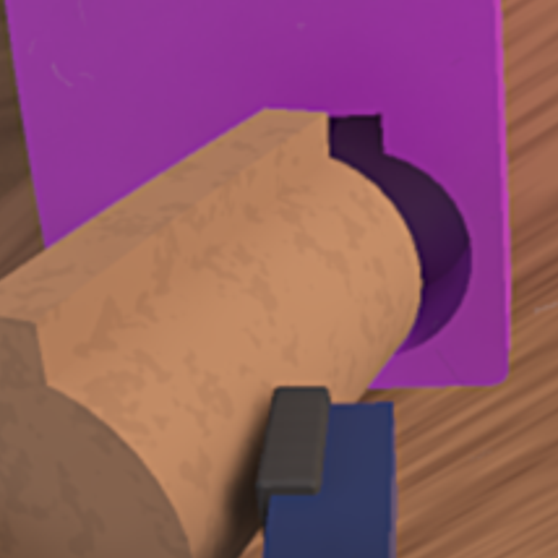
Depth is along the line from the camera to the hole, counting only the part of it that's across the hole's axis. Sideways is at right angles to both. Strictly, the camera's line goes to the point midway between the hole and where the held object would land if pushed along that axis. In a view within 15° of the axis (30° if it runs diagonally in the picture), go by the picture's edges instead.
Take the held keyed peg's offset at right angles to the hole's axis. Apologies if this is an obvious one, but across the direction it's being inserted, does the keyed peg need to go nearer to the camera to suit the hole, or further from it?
further
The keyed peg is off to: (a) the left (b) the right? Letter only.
a
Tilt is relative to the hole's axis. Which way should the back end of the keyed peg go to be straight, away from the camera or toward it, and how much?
Toward the camera, 7 degrees.
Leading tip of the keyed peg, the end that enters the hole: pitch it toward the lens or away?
Away
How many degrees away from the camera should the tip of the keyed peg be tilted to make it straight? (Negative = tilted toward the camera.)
7°
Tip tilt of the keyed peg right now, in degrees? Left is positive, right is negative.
-13°
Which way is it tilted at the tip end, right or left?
right
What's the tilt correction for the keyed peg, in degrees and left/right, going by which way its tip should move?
13° left
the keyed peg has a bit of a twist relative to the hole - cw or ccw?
cw
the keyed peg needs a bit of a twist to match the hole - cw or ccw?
ccw
